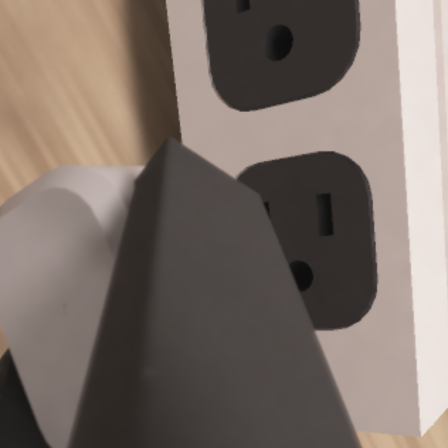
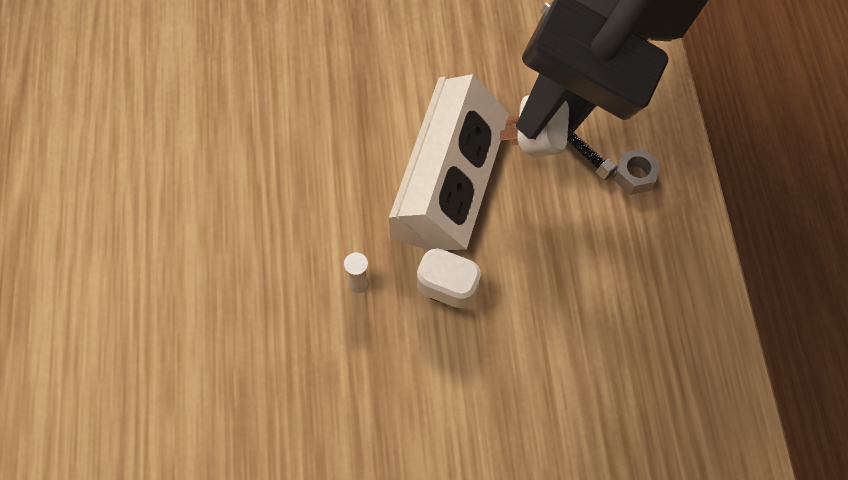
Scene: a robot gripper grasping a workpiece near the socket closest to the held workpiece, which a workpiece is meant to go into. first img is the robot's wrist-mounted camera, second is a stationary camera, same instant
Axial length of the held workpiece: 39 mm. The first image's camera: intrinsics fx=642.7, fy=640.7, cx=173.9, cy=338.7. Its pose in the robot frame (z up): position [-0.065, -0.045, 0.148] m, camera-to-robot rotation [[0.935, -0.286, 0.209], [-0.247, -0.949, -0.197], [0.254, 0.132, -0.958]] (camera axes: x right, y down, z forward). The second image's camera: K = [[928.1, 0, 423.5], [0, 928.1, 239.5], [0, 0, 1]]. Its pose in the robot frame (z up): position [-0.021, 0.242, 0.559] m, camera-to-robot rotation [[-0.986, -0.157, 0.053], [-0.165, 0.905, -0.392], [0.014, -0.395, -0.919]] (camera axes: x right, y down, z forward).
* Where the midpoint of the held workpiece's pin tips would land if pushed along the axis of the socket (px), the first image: (290, 270)
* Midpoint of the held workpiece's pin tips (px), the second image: (507, 130)
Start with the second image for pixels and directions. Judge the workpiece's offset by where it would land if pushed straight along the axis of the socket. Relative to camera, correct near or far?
Near
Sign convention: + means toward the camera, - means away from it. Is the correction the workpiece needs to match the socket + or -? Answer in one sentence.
The correction is +.
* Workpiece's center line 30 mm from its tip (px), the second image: (545, 124)
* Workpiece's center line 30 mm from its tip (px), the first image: (116, 319)
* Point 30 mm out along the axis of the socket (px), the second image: (513, 134)
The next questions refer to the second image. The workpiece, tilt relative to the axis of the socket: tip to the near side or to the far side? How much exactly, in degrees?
Far side, 2.1 deg
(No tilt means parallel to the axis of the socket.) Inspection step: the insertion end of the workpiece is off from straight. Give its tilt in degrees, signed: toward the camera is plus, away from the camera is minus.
-2.1°
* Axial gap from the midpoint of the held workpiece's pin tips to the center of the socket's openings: 22.6 mm
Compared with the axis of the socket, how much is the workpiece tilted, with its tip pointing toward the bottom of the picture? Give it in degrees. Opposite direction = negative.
1.8
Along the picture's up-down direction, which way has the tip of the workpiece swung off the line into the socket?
Downward
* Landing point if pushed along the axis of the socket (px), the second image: (478, 134)
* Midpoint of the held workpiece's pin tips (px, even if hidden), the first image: (229, 286)
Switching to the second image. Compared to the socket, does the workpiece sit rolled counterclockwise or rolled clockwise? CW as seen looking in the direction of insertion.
Counterclockwise
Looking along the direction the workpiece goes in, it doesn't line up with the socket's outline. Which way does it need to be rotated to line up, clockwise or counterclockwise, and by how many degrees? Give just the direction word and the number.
clockwise 17.1
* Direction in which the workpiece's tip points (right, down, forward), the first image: [0.55, -0.21, 0.81]
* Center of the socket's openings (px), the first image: (295, 245)
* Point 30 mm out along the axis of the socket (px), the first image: (209, 263)
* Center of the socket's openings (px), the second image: (475, 139)
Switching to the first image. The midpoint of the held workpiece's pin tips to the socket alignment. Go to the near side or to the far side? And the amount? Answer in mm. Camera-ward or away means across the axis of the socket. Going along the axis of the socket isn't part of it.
Near side, 2.1 mm
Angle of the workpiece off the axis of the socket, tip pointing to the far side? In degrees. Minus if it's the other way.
2.7
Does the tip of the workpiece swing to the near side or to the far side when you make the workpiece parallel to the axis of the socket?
Near side
